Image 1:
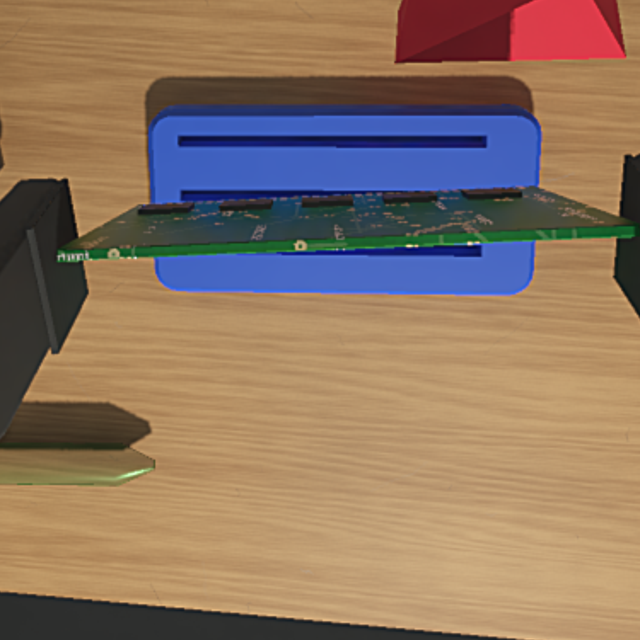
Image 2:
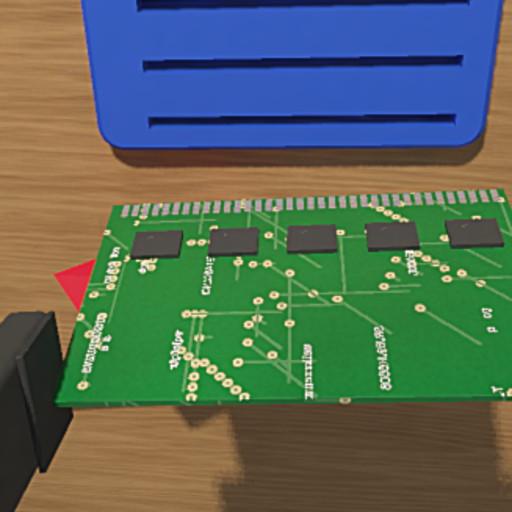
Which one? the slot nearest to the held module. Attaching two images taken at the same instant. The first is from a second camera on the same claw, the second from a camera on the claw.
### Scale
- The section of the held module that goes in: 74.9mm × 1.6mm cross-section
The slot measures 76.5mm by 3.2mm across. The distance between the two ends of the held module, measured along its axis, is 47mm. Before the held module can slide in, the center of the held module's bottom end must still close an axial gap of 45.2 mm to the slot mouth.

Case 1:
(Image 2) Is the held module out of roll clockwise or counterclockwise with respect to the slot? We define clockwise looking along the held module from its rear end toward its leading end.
counterclockwise
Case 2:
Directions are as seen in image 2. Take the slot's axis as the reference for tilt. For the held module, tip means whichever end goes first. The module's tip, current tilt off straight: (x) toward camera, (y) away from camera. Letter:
x
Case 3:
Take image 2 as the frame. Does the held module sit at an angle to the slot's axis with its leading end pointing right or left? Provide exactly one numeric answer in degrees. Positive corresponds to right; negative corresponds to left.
1
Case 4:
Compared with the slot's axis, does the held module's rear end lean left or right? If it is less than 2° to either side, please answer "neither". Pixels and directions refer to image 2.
neither
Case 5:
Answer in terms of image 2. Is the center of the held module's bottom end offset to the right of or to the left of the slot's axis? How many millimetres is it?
0 mm
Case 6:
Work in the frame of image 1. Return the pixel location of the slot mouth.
[330, 141]
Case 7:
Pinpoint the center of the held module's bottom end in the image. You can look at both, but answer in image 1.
[334, 199]
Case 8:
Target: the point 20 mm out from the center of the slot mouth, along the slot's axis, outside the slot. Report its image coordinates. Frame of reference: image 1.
[331, 163]
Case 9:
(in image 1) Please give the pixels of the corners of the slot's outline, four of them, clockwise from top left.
[178, 135], [486, 135], [486, 147], [178, 147]
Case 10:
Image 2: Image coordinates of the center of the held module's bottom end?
[303, 199]
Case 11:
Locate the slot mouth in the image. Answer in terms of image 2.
[299, 121]
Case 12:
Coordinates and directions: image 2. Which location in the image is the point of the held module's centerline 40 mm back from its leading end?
[305, 360]
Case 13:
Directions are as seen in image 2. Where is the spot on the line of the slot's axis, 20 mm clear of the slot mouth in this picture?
[301, 150]
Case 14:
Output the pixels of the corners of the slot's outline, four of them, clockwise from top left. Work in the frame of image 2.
[148, 117], [456, 113], [454, 126], [149, 129]
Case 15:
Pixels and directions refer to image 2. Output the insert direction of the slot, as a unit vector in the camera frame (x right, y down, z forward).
[0.06, -0.48, 0.87]
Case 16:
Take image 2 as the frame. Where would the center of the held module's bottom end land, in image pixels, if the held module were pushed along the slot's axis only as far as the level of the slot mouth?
[300, 122]
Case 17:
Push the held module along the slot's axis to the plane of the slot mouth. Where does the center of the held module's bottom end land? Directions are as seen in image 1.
[330, 140]
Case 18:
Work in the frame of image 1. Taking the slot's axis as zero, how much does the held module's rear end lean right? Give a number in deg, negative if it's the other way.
0
